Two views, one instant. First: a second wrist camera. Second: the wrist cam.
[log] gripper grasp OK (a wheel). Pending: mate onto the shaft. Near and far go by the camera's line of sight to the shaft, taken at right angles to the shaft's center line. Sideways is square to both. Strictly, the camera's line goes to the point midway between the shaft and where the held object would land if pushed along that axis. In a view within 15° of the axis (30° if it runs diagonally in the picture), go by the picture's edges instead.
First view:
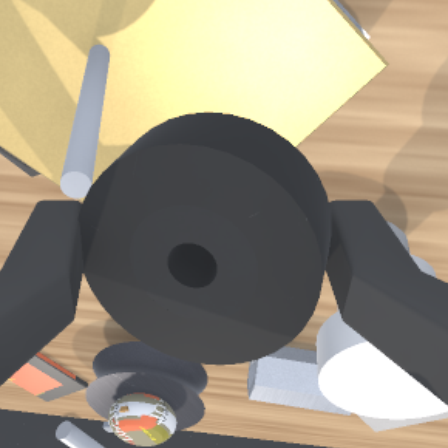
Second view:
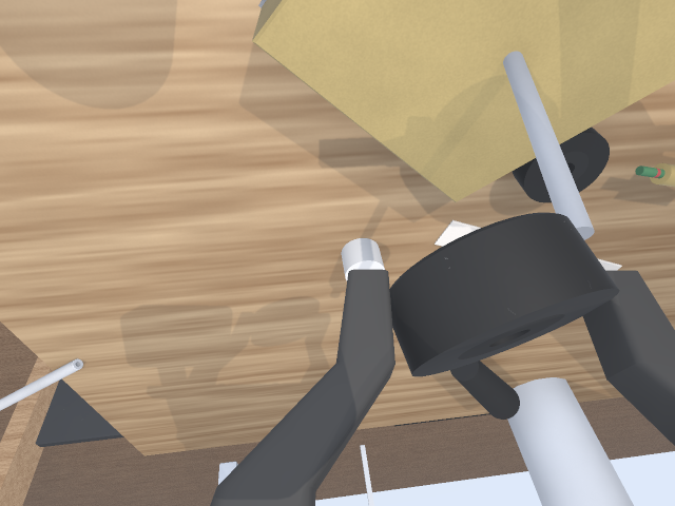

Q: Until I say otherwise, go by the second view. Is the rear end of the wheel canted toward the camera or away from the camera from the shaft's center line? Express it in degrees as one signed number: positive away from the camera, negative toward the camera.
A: 16

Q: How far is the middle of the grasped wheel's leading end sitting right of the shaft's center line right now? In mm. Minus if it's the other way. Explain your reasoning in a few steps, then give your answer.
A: Leading end at (472, 267), shaft at (579, 234)
Gap along the axis ≈ 9.1 mm
Pushed straight on, it lands at (464, 227)
Its miss has a component of 108.4 px left
Scale that way ≈ 5.71 px/mm
Offset = 108.4 / 5.71 = 19.0 mm
So: -19.0

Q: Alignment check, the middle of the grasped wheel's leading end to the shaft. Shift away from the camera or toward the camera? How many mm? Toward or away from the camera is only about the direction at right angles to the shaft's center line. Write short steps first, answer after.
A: The second view: leading end at (472, 267), shaft at (579, 234)
The first view: leading end at (217, 220), shaft at (75, 185)
Let g be the gap along the axis, d the offset away from the second view's camera, and s the offset to the right in the second view
s ≈ -19.0 mm
In the second view it looks 0.3 mm out along the axis: 0.85 g + 0.52 d + 0.07 s = 0.3
In the first view it looks 1.1 mm out along the axis: 0.53 g - 0.61 d + 0.58 s = 1.1
Solving: g = 9.2 mm, d = -11.9 mm
So: away, 11.9 mm

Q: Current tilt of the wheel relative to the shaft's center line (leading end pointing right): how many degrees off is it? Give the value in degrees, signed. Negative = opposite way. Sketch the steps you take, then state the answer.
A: Leading end at (472, 267)
10 mm back along its center line: (499, 318)
If it were straight, that would be at (481, 319)
The difference has a component of 15.6 px right
At about 6.29 px/mm, that's 15.6 / 6.29 = 2.5 mm
Its rear end leans asin(2.5 / 10) = 14° that way, so its leading end points left
So: -14

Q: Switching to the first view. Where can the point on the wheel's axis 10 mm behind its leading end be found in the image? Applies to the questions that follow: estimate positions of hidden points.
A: (199, 253)

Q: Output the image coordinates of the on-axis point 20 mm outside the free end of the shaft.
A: (61, 261)

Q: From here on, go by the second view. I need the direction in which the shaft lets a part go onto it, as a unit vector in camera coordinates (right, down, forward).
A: [0.03, -0.83, 0.56]

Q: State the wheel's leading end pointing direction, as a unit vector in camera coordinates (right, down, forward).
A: [-0.31, -0.84, 0.44]

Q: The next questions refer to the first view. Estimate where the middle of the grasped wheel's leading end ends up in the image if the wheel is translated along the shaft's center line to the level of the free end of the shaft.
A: (212, 189)

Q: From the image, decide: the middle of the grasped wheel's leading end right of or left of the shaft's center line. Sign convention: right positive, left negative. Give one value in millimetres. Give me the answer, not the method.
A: 22.4

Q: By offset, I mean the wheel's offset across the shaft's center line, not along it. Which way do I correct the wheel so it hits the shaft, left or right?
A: left
